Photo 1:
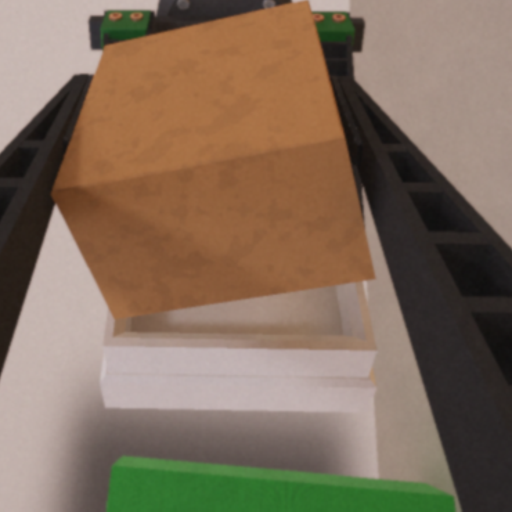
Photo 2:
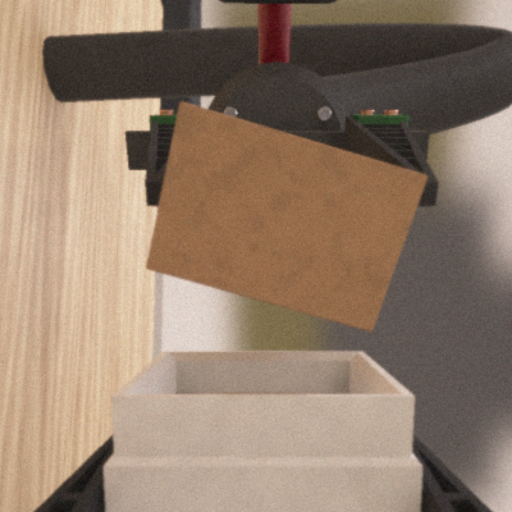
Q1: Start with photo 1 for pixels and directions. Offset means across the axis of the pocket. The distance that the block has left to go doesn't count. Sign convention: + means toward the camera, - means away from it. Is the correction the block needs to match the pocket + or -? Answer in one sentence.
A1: The correction is -.
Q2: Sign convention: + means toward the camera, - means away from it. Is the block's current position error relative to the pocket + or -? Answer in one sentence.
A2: The error is +.
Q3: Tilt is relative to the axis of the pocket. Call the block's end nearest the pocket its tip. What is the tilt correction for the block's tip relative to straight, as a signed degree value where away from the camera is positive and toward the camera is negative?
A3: +9.0°
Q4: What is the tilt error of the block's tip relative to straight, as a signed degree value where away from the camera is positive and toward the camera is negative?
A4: -9.0°
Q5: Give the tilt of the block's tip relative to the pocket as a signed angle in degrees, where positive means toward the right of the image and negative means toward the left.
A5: +16.2°
